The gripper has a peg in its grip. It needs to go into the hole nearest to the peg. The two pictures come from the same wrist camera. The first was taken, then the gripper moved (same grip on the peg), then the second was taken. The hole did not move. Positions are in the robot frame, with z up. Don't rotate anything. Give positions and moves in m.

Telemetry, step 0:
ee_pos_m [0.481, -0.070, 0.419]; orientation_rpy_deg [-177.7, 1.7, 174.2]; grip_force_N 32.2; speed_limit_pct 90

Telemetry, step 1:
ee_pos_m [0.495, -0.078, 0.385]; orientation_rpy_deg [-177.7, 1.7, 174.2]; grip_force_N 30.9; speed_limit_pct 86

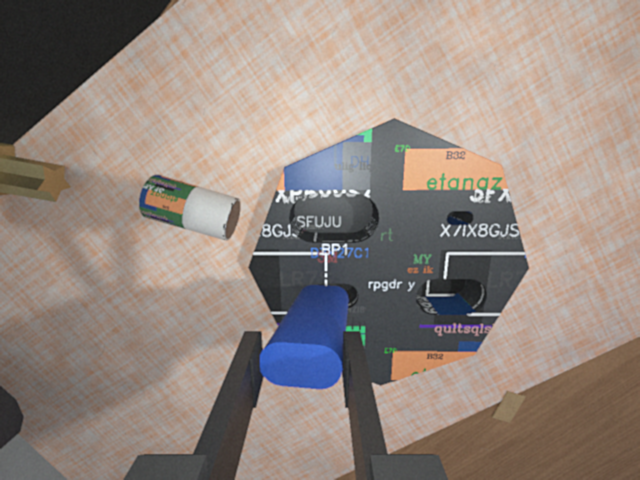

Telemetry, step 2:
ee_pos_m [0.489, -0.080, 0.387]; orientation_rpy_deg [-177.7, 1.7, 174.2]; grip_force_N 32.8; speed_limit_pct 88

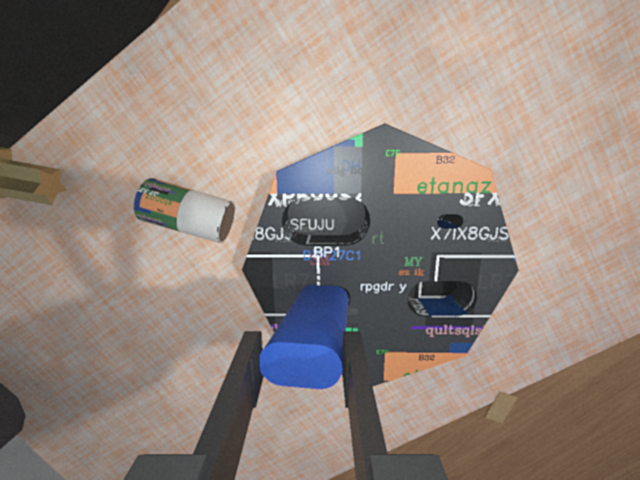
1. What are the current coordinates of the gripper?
[0.489, -0.080, 0.387]
